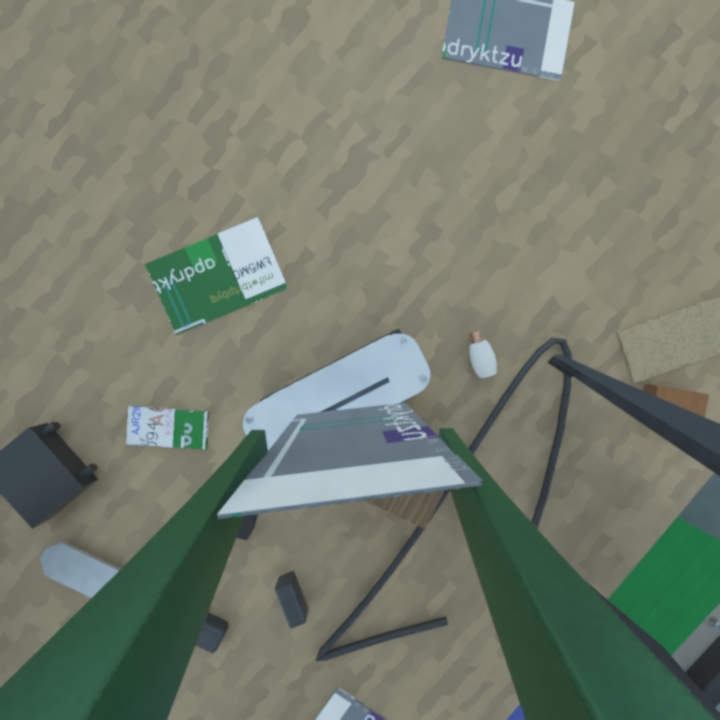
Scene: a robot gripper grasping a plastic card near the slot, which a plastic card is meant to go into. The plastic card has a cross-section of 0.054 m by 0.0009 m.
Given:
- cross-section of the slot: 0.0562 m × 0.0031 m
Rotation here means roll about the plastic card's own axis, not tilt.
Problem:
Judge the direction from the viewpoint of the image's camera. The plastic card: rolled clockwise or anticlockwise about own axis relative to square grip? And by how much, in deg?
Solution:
5.5° anticlockwise
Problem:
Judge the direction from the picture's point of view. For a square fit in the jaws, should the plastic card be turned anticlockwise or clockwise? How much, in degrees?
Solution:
5.5° clockwise
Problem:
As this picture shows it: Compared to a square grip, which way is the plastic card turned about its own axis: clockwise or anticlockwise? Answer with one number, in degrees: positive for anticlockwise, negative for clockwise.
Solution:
5.5
